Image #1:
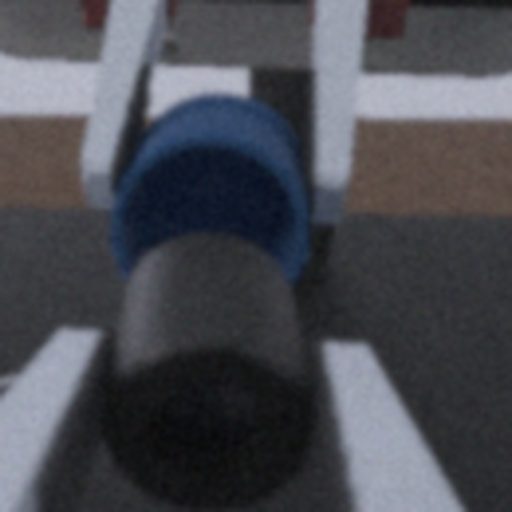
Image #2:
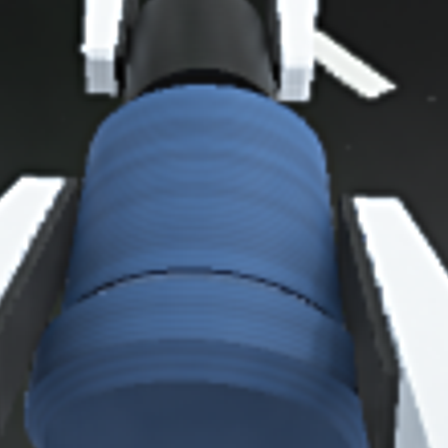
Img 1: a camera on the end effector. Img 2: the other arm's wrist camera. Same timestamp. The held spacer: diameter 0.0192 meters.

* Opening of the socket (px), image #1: [208, 232]
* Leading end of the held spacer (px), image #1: [208, 309]
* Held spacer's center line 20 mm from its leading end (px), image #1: [208, 420]
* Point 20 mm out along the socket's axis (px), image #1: [198, 288]
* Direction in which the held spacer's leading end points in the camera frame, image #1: [0.06, -0.38, 0.92]
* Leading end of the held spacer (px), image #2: [201, 134]
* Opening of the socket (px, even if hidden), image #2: [205, 168]
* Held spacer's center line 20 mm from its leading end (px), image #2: [197, 47]
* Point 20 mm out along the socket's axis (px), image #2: [209, 47]
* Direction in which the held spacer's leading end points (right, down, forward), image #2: [-0.02, 0.49, -0.87]
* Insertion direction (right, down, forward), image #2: [-0.07, 0.61, -0.79]
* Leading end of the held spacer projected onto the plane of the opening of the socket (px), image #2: [198, 204]
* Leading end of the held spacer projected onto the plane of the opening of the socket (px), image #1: [212, 278]
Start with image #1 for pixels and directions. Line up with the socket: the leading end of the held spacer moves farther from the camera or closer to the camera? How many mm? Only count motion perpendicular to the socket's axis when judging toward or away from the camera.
Closer, 6 mm
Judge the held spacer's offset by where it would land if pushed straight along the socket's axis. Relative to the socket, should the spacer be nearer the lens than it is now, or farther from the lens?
Nearer
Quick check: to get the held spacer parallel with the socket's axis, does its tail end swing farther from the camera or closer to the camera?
Closer
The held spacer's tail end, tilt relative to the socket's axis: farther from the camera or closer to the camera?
Farther
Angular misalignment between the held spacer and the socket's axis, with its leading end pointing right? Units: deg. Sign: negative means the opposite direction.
-4
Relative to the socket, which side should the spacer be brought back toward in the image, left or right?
Left
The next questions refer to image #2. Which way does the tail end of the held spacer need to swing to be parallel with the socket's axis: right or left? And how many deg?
Right, 3°
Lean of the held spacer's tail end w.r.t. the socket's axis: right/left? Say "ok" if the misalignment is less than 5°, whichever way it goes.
ok
